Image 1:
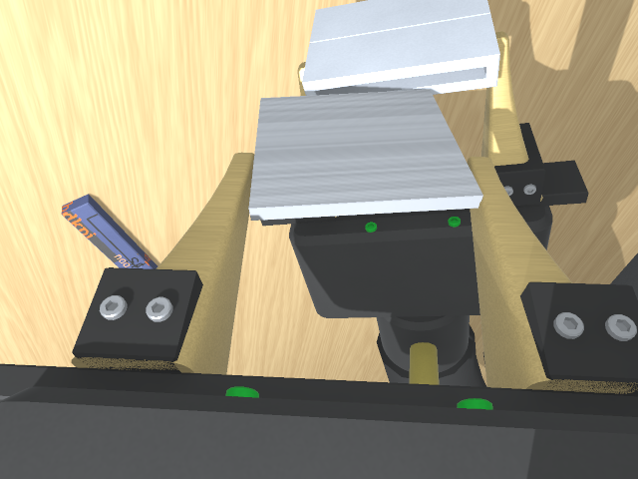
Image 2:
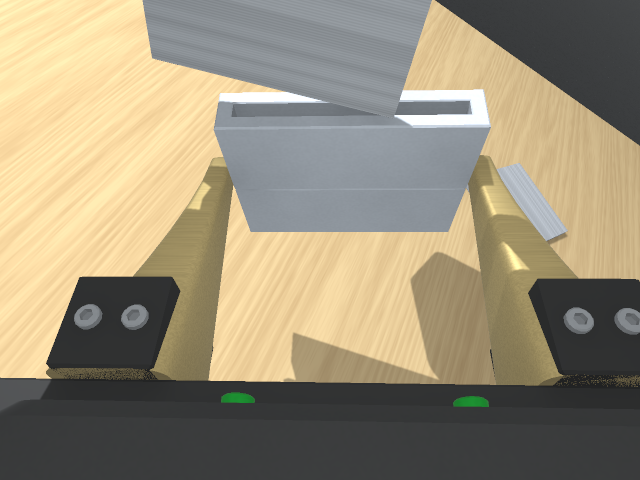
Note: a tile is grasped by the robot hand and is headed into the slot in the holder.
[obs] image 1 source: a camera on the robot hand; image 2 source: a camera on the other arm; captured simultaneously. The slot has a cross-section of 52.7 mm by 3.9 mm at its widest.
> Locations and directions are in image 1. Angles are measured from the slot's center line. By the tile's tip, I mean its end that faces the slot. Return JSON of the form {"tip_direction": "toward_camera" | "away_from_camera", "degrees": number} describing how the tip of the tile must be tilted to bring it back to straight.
{"tip_direction": "toward_camera", "degrees": 11}

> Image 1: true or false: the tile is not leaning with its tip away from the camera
false

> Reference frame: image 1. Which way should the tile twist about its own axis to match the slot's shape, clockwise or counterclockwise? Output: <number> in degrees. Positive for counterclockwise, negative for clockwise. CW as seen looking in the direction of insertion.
+11

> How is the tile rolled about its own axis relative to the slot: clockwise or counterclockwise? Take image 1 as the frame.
Clockwise

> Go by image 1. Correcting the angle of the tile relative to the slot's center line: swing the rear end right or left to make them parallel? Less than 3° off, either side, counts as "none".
Left

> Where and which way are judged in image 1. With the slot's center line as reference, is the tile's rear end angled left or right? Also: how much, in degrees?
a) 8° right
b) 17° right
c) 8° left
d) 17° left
a

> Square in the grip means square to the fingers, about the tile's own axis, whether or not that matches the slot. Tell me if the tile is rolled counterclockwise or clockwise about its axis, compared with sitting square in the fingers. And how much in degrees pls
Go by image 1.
0°

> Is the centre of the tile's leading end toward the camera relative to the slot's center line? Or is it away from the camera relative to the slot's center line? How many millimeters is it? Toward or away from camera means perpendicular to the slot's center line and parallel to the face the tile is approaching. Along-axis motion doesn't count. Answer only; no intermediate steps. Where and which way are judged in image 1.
Away, 1.2 mm

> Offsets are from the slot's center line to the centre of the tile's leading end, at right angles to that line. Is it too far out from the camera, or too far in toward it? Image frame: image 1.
Too far out from the camera, 1.2 mm.

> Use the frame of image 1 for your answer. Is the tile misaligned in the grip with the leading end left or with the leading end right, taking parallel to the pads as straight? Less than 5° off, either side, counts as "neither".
Left

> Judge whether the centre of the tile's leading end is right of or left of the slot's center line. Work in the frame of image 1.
Left
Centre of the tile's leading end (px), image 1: (345, 98)
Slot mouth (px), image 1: (397, 85)
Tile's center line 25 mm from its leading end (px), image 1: (353, 140)
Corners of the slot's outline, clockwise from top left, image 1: (315, 91), (486, 67), (485, 78), (317, 101)
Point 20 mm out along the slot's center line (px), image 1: (398, 127)
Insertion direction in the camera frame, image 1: [0.09, -0.81, 0.58]
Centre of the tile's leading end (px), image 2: (274, 84)
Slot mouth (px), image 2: (350, 108)
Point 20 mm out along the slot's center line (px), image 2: (351, 27)
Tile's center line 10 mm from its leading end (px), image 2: (277, 39)
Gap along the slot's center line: 5.6 mm
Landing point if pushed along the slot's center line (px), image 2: (278, 103)
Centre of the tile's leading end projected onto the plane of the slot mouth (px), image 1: (346, 87)
